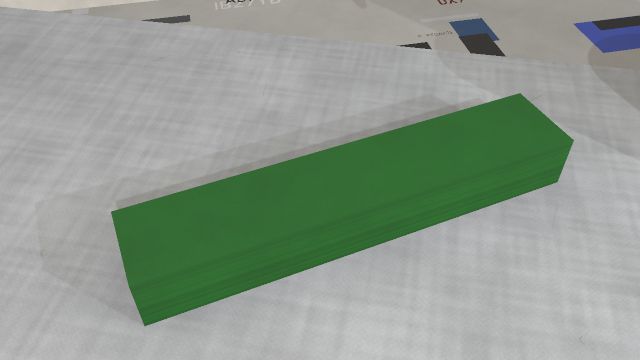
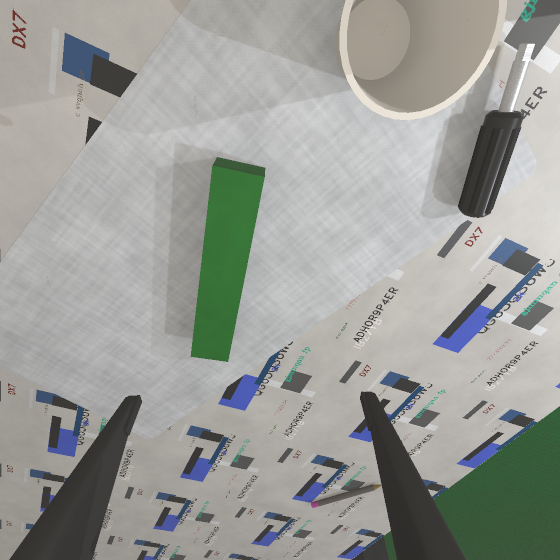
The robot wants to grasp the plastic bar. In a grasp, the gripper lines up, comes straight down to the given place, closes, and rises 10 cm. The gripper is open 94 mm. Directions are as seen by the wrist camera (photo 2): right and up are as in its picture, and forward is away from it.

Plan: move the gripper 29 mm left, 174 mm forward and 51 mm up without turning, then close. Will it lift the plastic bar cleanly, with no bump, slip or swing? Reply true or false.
true

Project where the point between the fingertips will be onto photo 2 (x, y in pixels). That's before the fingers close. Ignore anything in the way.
(236, 278)
